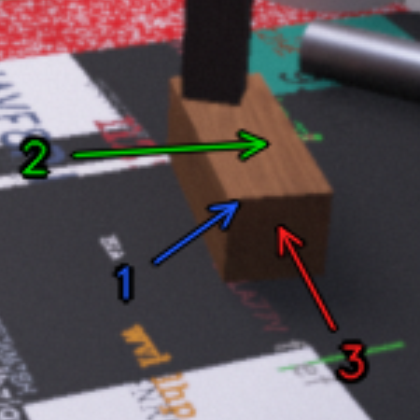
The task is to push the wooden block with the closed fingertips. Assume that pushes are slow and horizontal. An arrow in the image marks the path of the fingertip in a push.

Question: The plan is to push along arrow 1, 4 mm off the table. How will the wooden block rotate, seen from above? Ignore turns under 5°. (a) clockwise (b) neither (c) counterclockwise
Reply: c
